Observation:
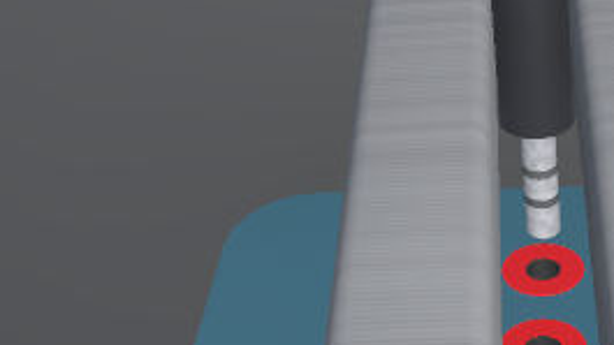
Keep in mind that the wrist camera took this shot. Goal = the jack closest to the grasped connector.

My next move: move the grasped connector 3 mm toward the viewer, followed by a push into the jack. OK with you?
No. That move goes the wrong way. Move the grasped connector 3 mm away from the viewer. Then push it straight in.
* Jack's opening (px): (543, 269)
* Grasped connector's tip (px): (543, 232)
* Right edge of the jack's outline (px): (560, 268)
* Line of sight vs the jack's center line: 52 degrees
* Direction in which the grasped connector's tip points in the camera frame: [0.08, 0.91, 0.40]
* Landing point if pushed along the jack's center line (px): (547, 286)
